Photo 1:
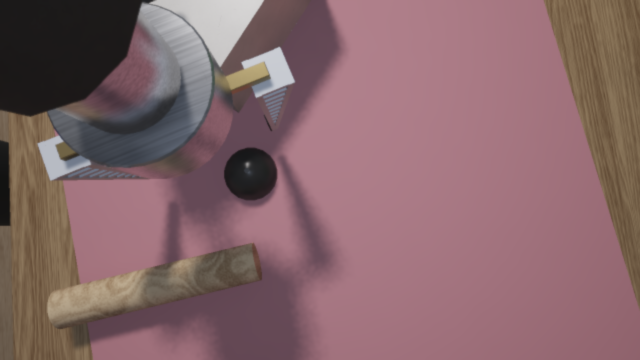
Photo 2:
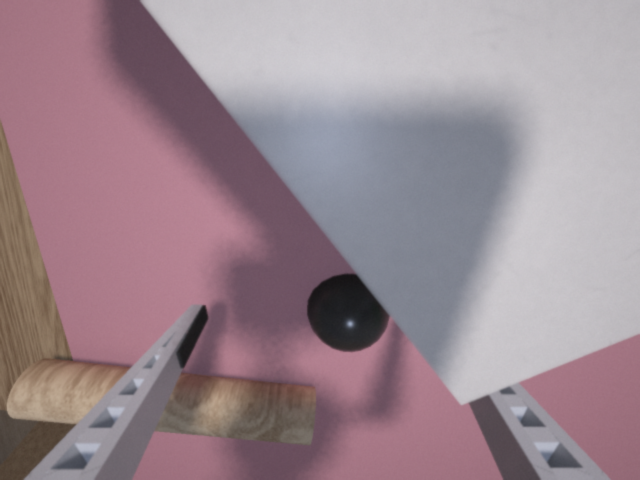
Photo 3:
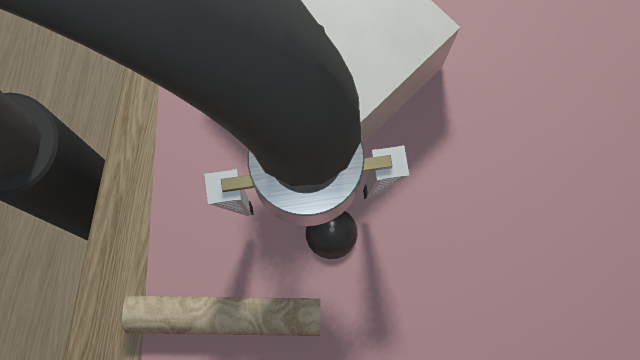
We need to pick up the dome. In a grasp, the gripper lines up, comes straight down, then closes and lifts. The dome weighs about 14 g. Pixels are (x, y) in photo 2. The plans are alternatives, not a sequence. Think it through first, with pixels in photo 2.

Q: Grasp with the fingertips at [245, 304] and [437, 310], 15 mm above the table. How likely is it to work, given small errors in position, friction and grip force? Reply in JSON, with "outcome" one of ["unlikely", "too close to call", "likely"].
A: Way in: clear.
The fingers overlap it by 5 mm from their tips.
They meet a corner or a slope.
That's too steep for friction to hold.
Answer: {"outcome": "unlikely"}

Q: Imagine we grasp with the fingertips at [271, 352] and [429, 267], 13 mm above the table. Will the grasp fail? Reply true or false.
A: Way in: clear.
The fingers overlap it by 8 mm from their tips.
They meet a corner or a slope.
That's too steep for friction to hold.
Answer: true
